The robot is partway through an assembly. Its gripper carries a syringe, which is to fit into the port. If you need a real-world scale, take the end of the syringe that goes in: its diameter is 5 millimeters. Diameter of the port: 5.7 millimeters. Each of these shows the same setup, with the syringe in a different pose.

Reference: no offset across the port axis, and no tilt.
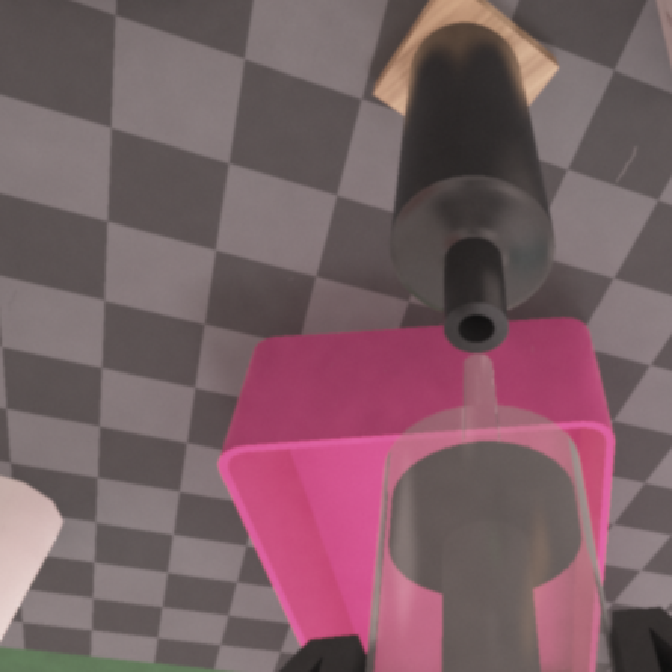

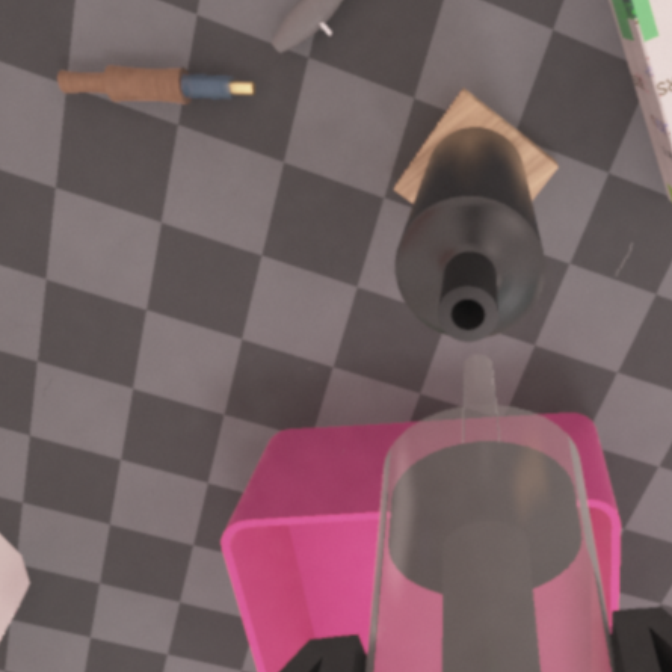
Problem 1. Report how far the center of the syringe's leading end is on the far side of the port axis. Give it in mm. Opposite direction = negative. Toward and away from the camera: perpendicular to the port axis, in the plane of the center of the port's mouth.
0.3
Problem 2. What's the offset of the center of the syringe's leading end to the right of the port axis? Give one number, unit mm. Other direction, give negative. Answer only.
1.8
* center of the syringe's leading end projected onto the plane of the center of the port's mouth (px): [479, 316]
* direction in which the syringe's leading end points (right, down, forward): [-0.07, -0.66, 0.75]
